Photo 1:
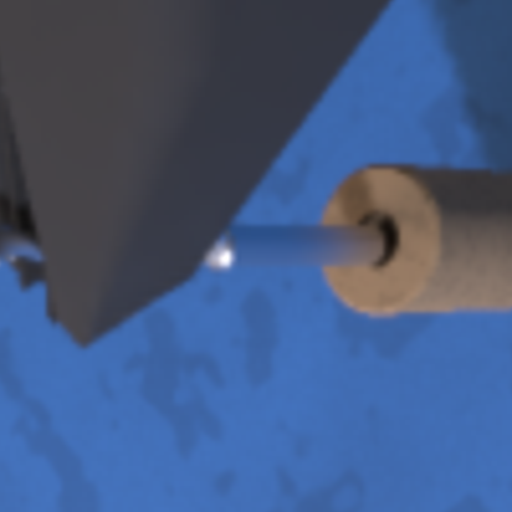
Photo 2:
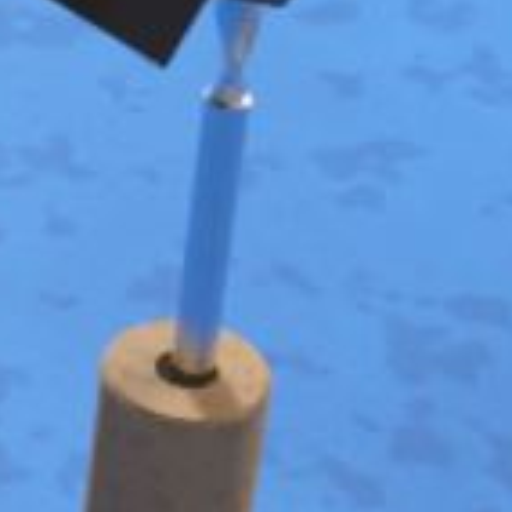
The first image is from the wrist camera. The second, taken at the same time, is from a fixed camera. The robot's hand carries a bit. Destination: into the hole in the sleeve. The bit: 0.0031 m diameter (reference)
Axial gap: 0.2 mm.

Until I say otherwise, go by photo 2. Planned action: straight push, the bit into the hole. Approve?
Yes. It's lined up and straight, so push it straight in.
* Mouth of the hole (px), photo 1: x=376, y=239
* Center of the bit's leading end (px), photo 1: x=370, y=245
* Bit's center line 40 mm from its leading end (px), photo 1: x=58, y=245
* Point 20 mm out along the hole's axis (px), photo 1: x=235, y=237
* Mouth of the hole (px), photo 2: x=186, y=368
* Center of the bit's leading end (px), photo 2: x=193, y=363
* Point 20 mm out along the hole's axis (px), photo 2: x=219, y=126
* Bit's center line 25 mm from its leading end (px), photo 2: x=232, y=57
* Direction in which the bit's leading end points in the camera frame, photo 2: [-0.05, 0.84, 0.54]
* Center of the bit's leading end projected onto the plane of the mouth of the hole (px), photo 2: x=192, y=365
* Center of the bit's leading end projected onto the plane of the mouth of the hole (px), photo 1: x=371, y=245
